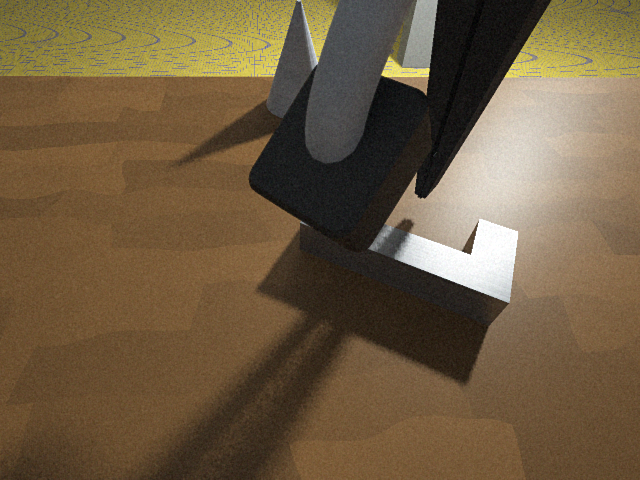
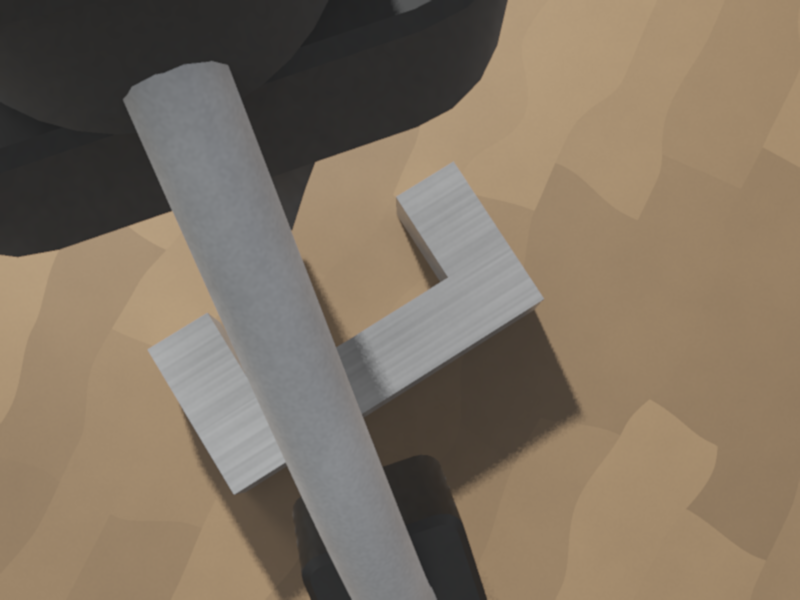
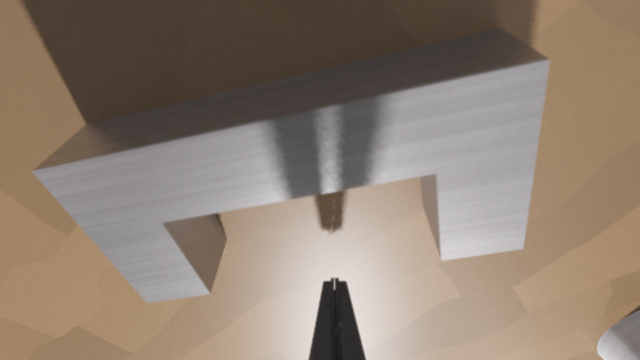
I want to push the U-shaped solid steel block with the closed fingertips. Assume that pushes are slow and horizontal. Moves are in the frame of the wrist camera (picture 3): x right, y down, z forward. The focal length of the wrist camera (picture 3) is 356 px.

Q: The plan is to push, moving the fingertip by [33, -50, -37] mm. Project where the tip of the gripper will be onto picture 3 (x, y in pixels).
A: [500, 113]

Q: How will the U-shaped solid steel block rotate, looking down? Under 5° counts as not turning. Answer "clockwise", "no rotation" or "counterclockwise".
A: counterclockwise

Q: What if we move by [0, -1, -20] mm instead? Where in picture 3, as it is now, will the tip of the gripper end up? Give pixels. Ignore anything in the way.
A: [337, 314]

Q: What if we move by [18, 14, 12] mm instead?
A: [384, 322]

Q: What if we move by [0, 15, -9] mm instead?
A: [335, 355]

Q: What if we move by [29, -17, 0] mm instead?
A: [425, 239]
